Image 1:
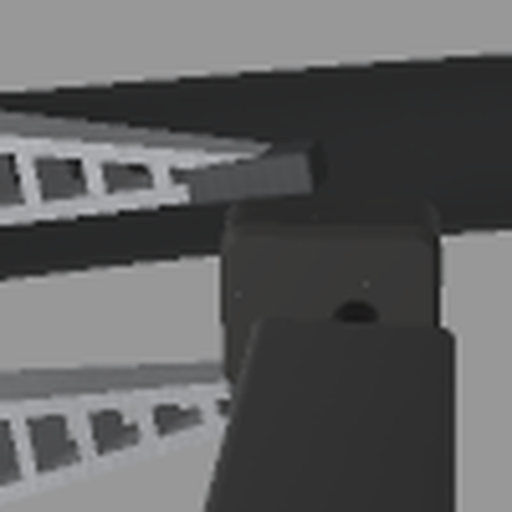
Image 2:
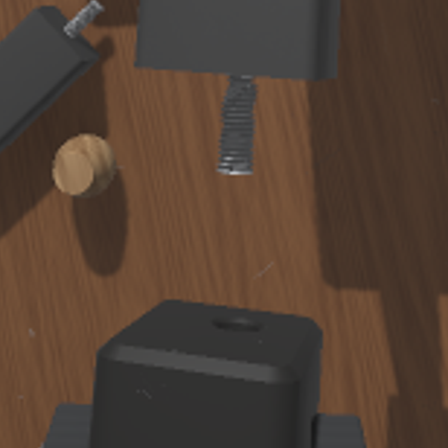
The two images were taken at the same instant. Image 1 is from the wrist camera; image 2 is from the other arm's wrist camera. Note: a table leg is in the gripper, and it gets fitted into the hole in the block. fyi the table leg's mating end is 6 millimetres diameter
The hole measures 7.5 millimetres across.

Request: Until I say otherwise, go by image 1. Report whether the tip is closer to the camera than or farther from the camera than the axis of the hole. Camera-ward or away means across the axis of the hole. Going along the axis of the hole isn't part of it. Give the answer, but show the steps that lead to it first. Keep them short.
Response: Image 1: tip at (357, 370), hole at (357, 324)
Image 2: tip at (234, 172), hole at (237, 324)
Let g be the gap along the axis, d the offset away from image 1's camera, and s the offset to the right in image 1
s ≈ 0.0 mm
In image 1 it looks 6.7 mm out along the axis: 0.38 g + 0.92 d = 6.7
In image 2 it looks 22.1 mm out along the axis: 0.98 g - 0.04 d + 0.21 s = 22.1
Solving: g = 22.5 mm, d = -2.0 mm
Answer: closer

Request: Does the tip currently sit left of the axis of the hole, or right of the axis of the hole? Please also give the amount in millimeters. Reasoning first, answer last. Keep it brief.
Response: Tip at (357, 370), hole at (357, 324)
Gap along the axis ≈ 22.6 mm
Pushed straight in, it lands at (357, 312)
Its miss has a component of 0.0 px right
Scale that way ≈ 6.22 px/mm
Offset = 0.0 / 6.22 = 0.0 mm
Answer: 0.0 mm
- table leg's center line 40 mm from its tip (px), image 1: (340, 502)
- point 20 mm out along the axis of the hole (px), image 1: (357, 376)
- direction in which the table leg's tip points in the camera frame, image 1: [0.11, -0.20, 0.97]
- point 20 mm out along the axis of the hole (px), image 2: (246, 190)
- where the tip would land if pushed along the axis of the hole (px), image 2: (224, 322)

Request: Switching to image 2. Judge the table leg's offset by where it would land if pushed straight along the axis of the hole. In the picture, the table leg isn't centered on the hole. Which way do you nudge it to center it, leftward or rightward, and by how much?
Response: Rightward, 2.1 mm

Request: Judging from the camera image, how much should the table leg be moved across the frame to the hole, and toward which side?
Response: 2.1 mm toward the right
